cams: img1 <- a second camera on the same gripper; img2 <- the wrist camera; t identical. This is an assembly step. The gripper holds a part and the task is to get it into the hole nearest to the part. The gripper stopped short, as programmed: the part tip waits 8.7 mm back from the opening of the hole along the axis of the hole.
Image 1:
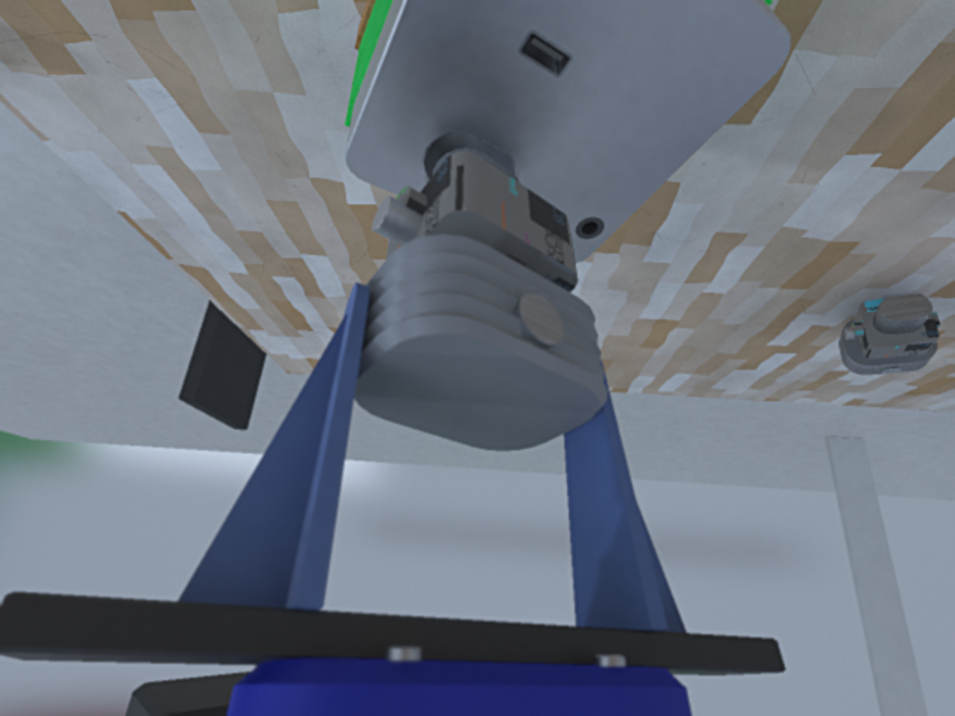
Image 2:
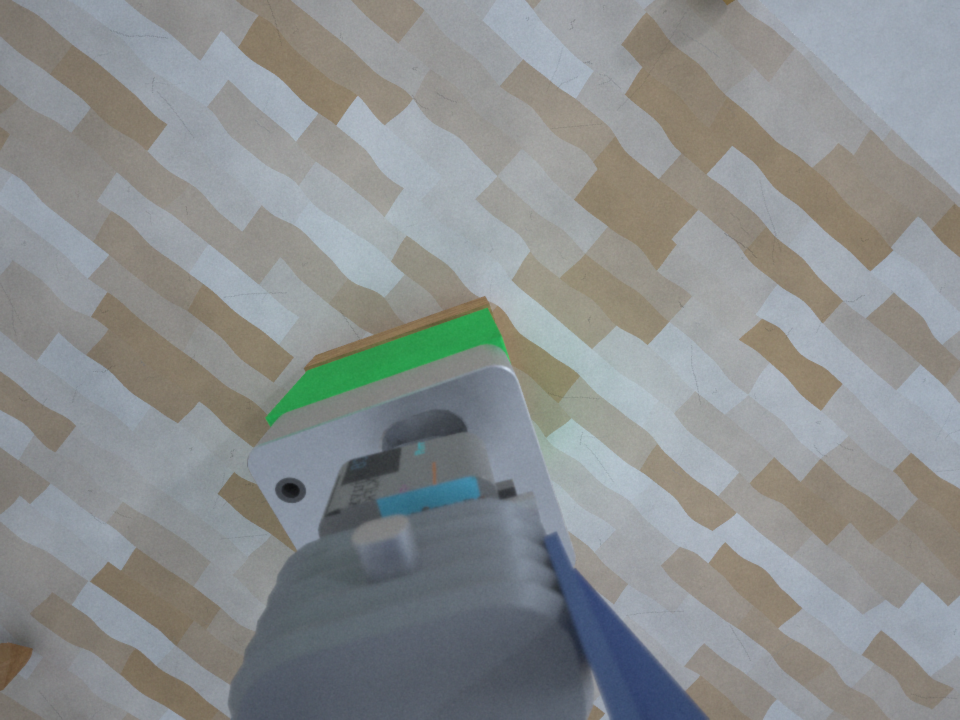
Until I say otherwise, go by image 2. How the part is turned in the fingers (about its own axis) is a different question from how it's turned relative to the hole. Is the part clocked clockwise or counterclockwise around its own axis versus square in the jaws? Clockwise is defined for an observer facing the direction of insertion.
clockwise

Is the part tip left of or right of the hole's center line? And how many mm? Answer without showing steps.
right, 0.5 mm

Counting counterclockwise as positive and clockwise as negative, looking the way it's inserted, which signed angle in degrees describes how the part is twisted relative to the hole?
-7°

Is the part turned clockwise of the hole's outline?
Yes.

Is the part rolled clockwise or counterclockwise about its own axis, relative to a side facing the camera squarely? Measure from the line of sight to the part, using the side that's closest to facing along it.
counterclockwise

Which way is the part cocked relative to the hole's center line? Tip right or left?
left

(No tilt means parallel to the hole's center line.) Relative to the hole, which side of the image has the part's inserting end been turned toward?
Left

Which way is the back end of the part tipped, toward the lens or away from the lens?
Toward the lens

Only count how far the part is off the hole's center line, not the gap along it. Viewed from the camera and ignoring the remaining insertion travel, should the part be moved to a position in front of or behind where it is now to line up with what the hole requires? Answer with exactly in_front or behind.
in_front

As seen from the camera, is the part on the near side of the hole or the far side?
far
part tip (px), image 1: (478, 184)
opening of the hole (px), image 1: (470, 172)
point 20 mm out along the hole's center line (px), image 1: (472, 214)
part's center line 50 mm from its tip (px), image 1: (478, 310)
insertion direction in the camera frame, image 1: [-0.04, -0.83, 0.56]
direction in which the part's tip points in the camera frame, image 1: [0.00, -0.83, 0.56]
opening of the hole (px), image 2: (425, 444)
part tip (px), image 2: (425, 465)
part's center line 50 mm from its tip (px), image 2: (423, 587)
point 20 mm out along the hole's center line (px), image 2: (422, 477)
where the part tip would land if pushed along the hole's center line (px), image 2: (426, 451)
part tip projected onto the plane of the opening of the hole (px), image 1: (477, 166)

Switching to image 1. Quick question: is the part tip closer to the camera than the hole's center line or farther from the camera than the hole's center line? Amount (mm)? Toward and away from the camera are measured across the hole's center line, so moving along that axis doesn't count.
closer, 2.0 mm

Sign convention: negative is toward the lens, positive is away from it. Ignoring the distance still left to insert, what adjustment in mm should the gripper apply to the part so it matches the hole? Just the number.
2.0
